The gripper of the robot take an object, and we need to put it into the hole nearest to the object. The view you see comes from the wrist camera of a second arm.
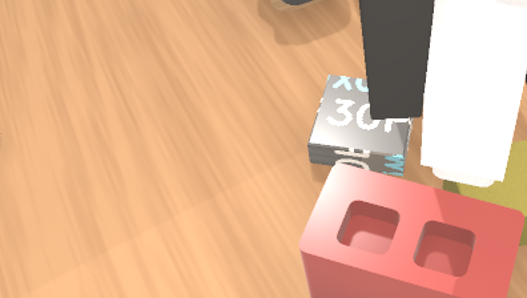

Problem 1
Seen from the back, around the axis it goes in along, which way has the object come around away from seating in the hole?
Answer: Counterclockwise

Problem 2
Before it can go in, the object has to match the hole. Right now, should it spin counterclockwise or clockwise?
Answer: clockwise

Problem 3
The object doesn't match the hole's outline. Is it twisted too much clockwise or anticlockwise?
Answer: anticlockwise

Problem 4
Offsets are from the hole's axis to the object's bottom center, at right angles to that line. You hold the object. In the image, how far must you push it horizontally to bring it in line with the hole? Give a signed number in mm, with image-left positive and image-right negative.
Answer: +1.2 mm

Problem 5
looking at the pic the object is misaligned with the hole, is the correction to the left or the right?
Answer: to the left

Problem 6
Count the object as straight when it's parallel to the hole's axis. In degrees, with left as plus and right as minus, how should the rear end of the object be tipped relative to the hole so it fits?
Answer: -2°

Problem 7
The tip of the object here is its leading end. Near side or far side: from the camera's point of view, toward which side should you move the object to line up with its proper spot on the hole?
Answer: Near side

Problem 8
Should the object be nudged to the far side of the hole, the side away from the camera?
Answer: No

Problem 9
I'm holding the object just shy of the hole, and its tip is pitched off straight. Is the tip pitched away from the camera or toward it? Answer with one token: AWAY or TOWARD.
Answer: TOWARD

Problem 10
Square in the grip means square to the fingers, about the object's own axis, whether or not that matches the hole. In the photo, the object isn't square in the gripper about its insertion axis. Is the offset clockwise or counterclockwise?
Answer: Clockwise

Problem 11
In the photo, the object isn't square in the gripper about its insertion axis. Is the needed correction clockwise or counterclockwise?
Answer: Counterclockwise

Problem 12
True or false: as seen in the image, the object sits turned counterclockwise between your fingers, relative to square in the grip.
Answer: False
